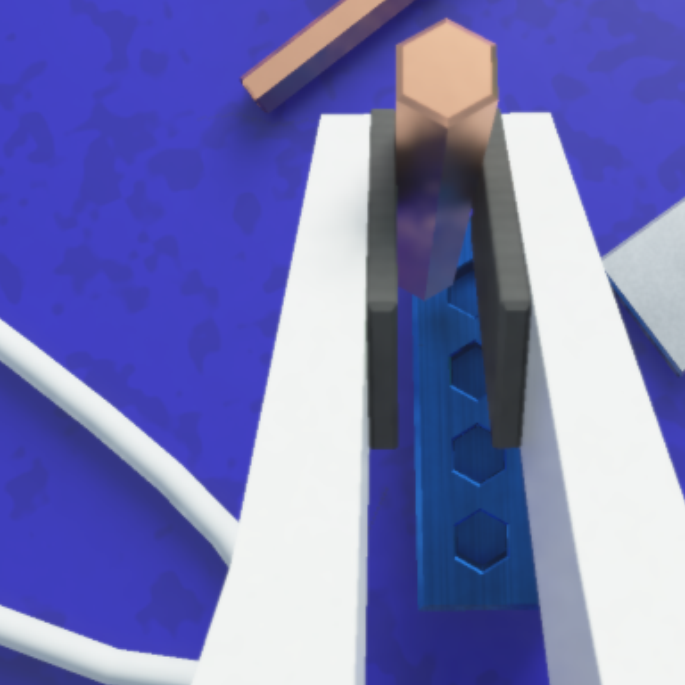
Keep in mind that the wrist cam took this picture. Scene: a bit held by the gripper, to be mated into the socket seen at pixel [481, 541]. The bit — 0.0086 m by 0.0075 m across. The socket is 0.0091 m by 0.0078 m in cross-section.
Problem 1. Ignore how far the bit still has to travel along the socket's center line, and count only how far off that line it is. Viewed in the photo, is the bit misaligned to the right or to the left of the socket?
Left
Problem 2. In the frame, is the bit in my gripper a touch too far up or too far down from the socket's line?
up
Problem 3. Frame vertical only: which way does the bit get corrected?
Toward the bottom
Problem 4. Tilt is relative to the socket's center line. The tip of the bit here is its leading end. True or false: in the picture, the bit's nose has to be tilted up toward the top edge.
True
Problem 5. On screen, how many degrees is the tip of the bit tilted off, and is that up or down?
3°, down
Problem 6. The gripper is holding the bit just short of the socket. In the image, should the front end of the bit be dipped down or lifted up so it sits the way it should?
up
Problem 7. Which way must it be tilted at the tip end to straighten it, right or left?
right
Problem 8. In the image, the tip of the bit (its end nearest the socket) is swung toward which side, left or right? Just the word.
left
